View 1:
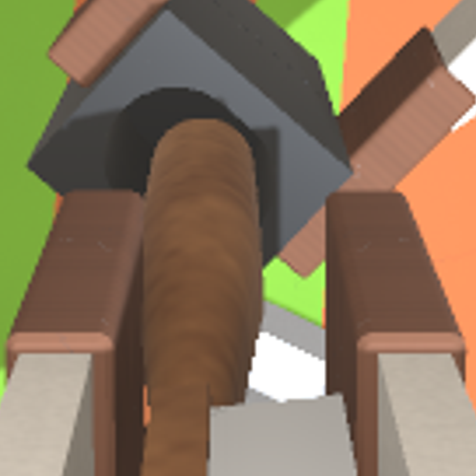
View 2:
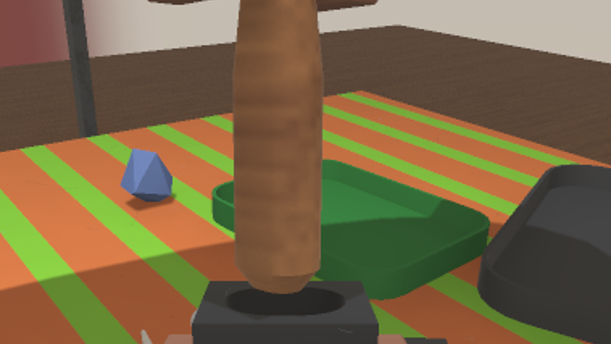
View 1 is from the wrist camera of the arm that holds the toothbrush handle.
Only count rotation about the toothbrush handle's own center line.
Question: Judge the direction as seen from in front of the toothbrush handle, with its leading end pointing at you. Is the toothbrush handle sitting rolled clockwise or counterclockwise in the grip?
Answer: clockwise

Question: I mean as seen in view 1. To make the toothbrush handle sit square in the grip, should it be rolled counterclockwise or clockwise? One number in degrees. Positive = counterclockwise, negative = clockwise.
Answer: -6
